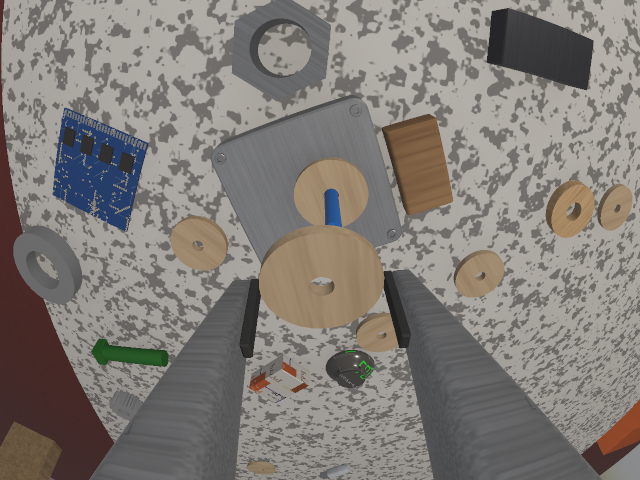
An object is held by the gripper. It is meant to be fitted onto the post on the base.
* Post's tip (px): (333, 229)
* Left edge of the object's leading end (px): (261, 279)
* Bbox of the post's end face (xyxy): [325, 221, 342, 236]
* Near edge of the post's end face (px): (333, 221)
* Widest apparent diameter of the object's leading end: 121 px
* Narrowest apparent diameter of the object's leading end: 93 px
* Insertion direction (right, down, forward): [0.00, -0.49, 0.87]
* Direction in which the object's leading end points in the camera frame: [-0.03, -0.55, 0.83]
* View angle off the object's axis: 40°
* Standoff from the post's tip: 33.8 mm
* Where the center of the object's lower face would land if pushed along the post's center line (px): (320, 221)
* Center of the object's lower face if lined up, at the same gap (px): (338, 286)
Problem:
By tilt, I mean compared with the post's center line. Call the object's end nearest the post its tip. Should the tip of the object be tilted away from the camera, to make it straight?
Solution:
Yes
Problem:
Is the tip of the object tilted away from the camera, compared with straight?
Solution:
No
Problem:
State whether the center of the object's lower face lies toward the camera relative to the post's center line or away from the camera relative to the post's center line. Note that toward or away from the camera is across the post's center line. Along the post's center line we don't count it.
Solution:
Toward
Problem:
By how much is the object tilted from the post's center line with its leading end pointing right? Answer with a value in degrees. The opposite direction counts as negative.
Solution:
-2
